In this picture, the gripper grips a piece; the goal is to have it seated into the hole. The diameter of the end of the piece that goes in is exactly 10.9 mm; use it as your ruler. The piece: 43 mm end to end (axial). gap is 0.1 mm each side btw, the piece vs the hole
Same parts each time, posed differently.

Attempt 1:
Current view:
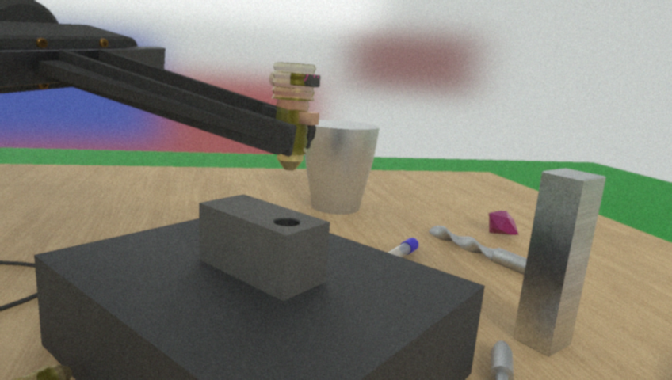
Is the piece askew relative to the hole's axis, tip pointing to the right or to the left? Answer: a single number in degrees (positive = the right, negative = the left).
-0.1
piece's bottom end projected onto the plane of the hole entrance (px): (287, 221)

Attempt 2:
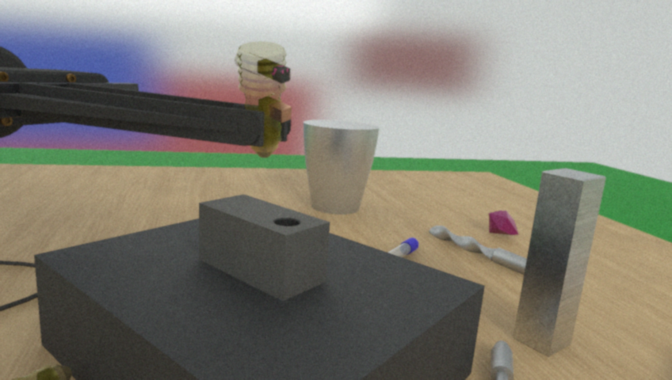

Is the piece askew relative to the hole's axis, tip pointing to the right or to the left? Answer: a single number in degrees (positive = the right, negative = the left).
2.4
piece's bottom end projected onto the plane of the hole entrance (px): (261, 226)

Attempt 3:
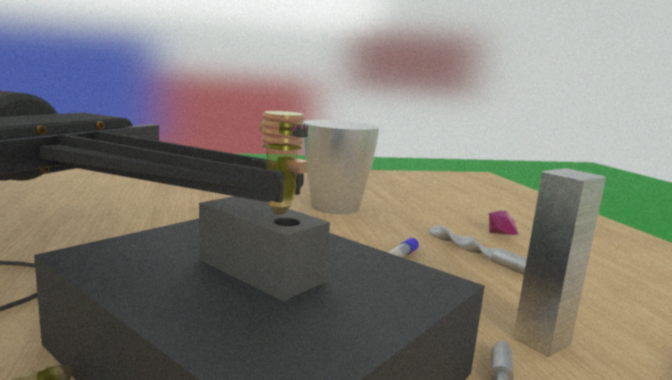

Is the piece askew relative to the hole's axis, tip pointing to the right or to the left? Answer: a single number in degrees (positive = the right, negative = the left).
0.0
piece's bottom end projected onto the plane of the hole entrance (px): (279, 219)
